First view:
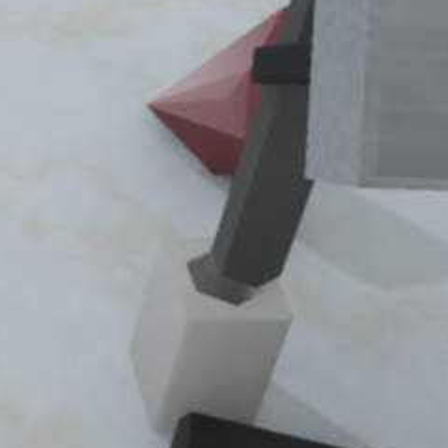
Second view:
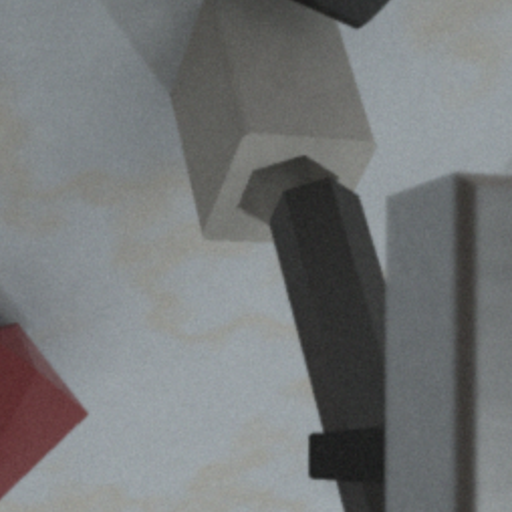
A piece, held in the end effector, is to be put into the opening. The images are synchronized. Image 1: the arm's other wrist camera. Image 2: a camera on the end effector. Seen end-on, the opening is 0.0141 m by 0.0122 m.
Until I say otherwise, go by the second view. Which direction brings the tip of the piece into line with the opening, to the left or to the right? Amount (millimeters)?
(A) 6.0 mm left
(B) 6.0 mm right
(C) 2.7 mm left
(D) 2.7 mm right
C
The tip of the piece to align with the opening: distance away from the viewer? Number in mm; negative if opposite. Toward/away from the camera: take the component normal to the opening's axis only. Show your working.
The second view: tip at (313, 208), opening at (287, 192)
The first view: tip at (245, 263), opening at (225, 276)
Let g be the gap along the axis, d the offset away from the second view's camera, and s the offset to the right in the second view
s ≈ 2.7 mm
In the second view it looks 3.0 mm out along the axis: 0.77 g + 0.64 d - 0.01 s = 3.0
In the first view it looks 2.5 mm across the axis (right is positive): -0.84 d - 0.54 s = 2.5
Solving: g = 7.8 mm, d = -4.7 mm
Answer: 4.7
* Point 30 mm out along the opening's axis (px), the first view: (272, 133)
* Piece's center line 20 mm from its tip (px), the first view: (278, 165)
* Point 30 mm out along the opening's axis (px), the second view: (336, 372)
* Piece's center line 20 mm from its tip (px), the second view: (348, 332)
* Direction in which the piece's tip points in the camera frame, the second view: [-0.18, -0.84, 0.52]
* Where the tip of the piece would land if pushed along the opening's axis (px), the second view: (301, 164)
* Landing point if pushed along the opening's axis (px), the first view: (233, 298)
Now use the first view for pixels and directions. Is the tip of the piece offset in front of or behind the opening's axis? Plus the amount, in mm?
In front, 4.8 mm
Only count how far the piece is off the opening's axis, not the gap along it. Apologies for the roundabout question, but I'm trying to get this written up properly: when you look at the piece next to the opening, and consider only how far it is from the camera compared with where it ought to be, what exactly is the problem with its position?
It's too close to the camera
